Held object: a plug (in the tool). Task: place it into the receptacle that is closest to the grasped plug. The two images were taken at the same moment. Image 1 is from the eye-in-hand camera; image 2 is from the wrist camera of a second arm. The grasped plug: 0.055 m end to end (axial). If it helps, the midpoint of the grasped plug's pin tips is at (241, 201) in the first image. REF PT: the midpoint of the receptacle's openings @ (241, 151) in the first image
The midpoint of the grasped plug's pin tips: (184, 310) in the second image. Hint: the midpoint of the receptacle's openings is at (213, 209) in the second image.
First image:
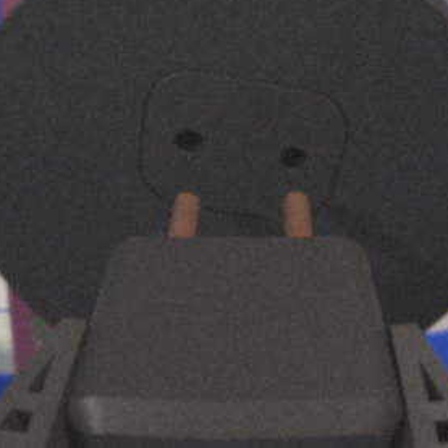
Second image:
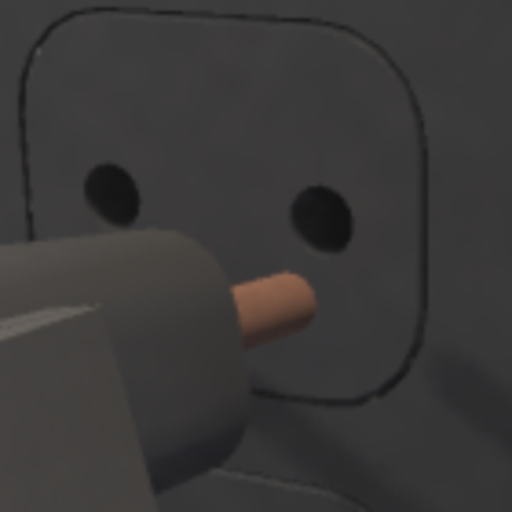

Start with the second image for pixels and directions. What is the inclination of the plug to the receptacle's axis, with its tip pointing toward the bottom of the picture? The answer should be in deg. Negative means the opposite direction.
+4.8
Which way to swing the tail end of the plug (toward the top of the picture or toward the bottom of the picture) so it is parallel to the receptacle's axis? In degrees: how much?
4.8° down
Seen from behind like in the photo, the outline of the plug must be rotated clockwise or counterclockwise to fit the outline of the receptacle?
clockwise
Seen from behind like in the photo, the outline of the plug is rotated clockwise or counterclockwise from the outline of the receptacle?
counterclockwise
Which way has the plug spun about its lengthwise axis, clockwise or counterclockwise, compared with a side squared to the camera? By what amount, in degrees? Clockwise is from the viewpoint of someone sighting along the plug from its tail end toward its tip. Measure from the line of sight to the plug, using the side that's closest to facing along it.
9.3° clockwise
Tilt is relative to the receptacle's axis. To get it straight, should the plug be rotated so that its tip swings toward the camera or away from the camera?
Toward the camera
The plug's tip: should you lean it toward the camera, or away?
toward
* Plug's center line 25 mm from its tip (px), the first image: (238, 292)
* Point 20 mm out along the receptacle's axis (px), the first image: (237, 222)
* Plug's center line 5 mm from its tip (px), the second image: (145, 322)
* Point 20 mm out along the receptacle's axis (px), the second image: (50, 268)
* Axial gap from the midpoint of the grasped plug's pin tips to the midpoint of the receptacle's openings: 6.4 mm
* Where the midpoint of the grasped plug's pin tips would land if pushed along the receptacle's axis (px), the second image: (229, 290)
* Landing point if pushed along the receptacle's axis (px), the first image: (242, 180)
